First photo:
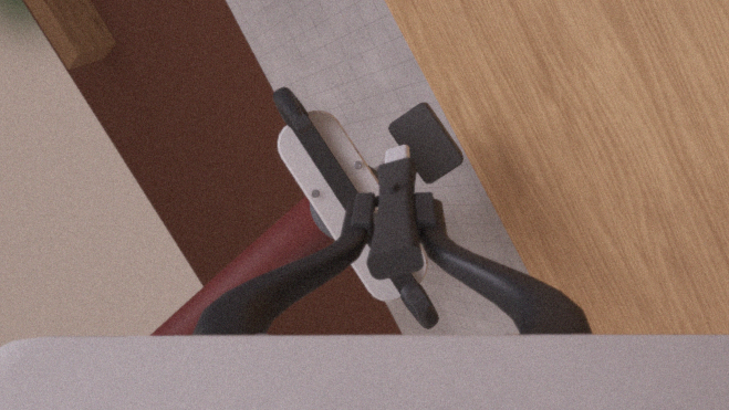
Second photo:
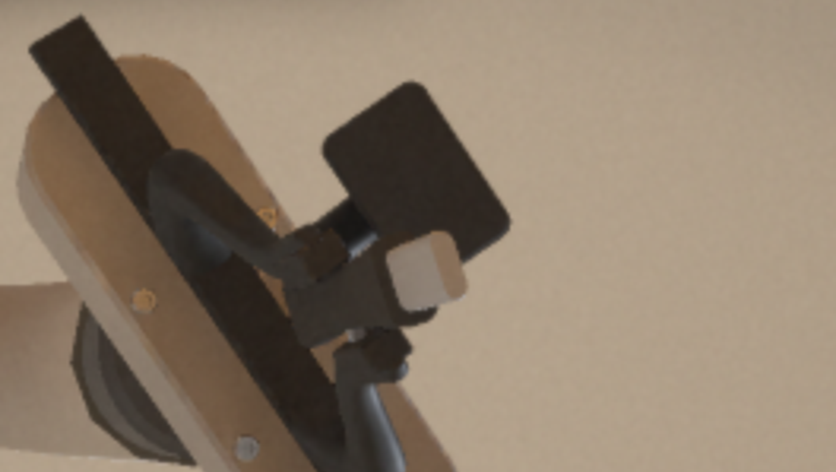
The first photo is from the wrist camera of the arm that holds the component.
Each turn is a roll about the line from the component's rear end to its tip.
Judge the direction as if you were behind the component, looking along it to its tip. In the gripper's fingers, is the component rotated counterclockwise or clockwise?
Counterclockwise
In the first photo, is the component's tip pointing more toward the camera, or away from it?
Away
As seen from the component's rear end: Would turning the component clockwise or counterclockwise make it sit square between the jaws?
Clockwise
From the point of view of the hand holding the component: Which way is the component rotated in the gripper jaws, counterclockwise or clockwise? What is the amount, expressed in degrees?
Counterclockwise, 16.5 degrees
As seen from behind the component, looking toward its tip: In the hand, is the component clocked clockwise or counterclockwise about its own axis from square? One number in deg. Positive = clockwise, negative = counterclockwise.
-16.5
